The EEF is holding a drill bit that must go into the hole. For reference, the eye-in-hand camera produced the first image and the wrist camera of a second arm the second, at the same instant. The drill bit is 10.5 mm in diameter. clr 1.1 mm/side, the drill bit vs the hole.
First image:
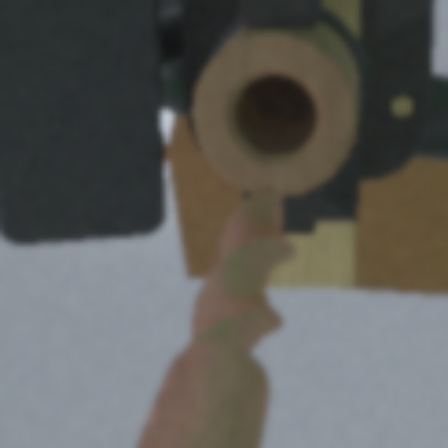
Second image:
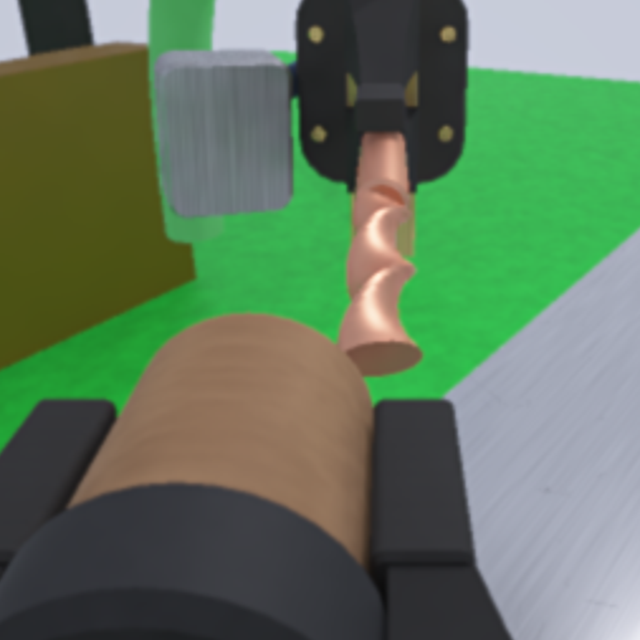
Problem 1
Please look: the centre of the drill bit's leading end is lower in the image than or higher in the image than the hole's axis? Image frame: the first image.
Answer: lower

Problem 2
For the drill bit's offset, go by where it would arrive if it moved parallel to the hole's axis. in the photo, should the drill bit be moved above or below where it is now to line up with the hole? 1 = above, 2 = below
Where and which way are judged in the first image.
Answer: 1
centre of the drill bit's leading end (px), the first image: [266, 220]
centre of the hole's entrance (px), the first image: [275, 117]
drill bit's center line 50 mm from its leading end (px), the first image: [227, 353]
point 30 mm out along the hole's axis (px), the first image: [258, 163]
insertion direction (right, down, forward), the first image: [-0.03, -0.34, 0.94]
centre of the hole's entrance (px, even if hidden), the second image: [255, 418]
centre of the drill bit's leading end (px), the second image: [379, 359]
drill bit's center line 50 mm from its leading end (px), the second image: [381, 220]
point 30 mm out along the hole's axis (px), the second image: [288, 298]
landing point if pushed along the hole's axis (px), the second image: [378, 414]
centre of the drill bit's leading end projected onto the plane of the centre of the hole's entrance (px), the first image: [272, 199]
